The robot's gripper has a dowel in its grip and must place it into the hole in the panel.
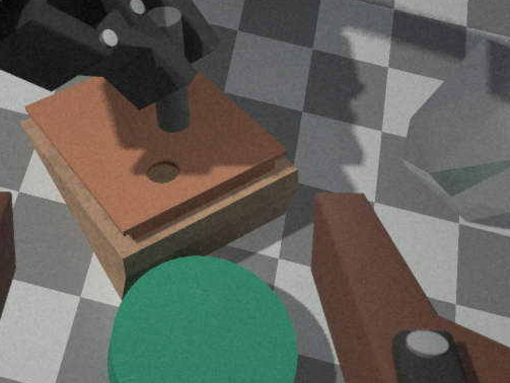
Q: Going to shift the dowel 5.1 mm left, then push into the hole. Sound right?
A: Yes. It's already straight, so go ahead.
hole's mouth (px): [162, 170]
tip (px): [174, 121]
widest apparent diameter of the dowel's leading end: 33 px
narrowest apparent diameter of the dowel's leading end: 21 px
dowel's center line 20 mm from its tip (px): [168, 69]
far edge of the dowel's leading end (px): [172, 111]
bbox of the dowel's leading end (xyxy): [157, 110, 190, 132]
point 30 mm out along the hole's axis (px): [154, 97]
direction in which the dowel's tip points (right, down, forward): [0.09, 0.78, 0.62]
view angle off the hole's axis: 46 deg
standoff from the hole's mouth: 20.1 mm
